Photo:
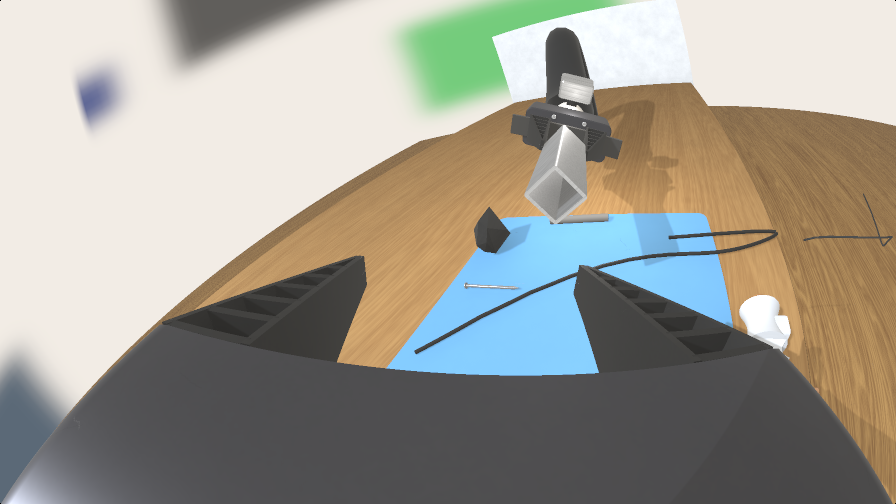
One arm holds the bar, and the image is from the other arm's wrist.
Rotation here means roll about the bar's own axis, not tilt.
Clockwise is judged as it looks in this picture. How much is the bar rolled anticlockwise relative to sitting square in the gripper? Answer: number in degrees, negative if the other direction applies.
-32
